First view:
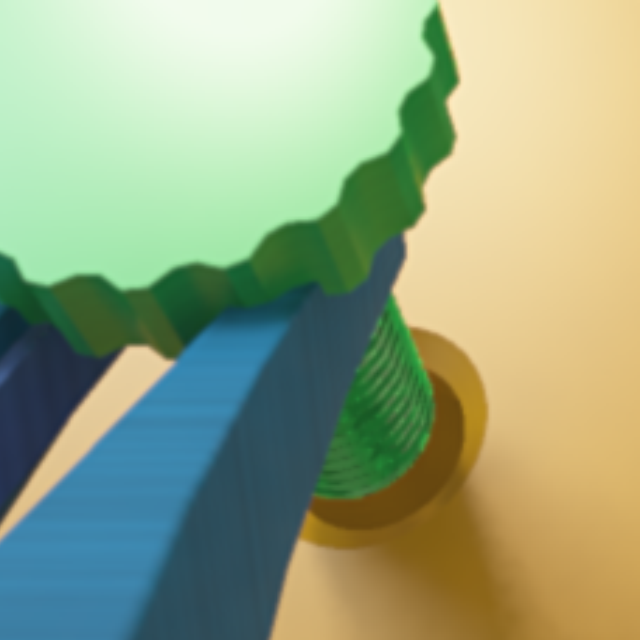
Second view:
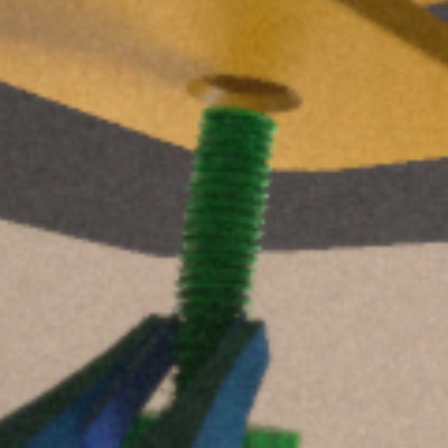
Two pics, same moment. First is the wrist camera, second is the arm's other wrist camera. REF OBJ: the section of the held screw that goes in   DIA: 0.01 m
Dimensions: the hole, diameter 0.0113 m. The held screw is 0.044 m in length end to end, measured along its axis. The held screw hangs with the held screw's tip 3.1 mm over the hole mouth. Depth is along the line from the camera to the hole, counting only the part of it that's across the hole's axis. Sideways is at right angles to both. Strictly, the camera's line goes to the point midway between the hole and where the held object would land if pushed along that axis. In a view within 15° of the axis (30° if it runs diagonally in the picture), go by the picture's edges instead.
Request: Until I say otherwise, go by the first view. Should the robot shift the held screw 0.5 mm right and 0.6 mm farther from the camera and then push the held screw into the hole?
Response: Not yet. Tilt the held screw's back end 2 degrees left and 2 degrees farther from the camera, pivoting on its tip. Then make that move, and push it straight in.
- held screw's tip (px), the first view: (357, 425)
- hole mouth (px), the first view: (371, 433)
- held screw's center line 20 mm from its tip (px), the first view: (287, 282)
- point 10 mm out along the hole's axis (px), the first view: (332, 367)
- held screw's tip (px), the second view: (239, 117)
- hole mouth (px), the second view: (244, 95)
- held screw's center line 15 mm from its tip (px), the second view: (220, 238)
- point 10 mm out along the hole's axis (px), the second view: (235, 174)
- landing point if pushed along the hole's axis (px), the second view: (242, 93)
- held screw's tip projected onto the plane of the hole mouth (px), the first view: (369, 445)
